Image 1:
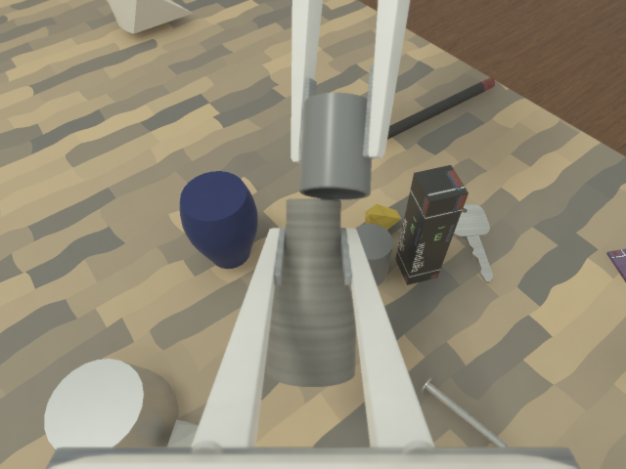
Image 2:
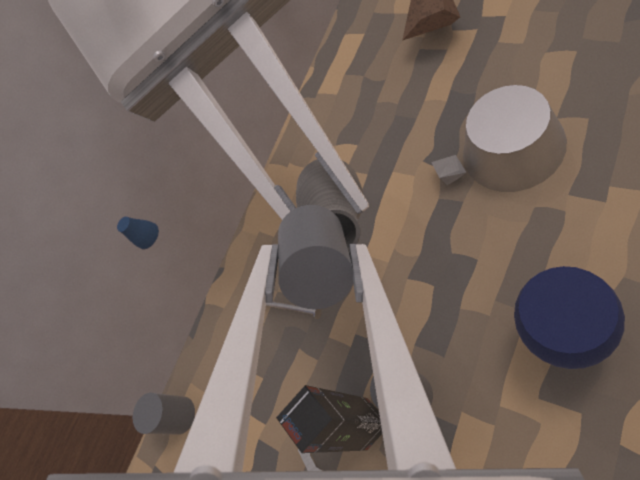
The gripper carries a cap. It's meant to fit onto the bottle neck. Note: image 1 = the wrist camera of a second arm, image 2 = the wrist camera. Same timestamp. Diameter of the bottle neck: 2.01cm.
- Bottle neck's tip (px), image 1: [313, 199]
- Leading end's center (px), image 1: [334, 193]
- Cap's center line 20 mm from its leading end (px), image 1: [337, 138]
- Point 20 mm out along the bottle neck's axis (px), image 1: [314, 144]
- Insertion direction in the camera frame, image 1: [-0.02, 1.00, 0.03]
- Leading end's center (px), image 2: [310, 233]
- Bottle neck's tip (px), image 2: [335, 233]
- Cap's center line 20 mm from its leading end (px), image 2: [313, 260]
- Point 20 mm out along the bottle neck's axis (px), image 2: [338, 253]
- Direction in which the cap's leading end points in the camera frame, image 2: [-0.08, -0.48, 0.87]
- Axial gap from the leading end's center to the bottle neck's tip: 1.9 mm
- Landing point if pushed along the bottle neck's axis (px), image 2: [310, 231]
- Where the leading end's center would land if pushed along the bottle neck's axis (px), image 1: [334, 199]

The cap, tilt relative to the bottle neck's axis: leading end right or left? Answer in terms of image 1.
Left

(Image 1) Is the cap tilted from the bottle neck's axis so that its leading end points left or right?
Left

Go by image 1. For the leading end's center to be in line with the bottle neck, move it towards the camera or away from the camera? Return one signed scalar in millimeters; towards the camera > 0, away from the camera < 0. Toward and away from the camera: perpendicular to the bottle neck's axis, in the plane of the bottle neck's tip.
-6.4

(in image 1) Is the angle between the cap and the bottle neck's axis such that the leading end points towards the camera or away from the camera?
Towards

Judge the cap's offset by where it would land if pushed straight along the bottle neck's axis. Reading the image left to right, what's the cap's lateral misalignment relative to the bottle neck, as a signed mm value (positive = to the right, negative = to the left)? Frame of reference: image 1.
+7.5 mm
